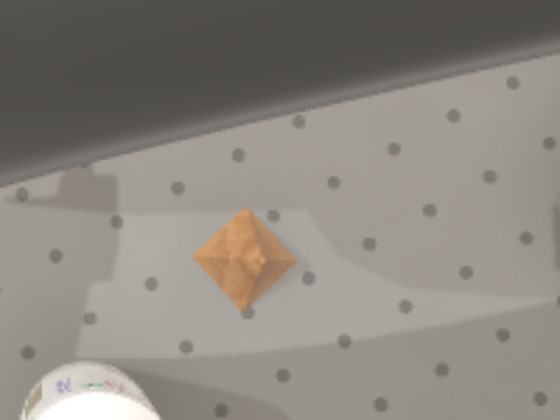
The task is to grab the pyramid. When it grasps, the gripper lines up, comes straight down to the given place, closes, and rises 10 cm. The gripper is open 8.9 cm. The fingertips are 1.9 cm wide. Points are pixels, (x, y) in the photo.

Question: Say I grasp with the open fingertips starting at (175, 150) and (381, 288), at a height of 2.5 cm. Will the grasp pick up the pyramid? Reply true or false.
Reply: false
